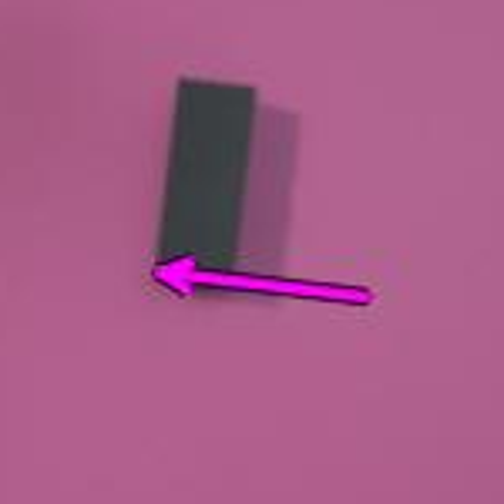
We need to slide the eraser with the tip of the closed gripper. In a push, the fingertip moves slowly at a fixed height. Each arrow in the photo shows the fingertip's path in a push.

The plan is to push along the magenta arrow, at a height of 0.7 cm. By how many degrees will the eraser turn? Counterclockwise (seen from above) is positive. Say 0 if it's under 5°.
-45
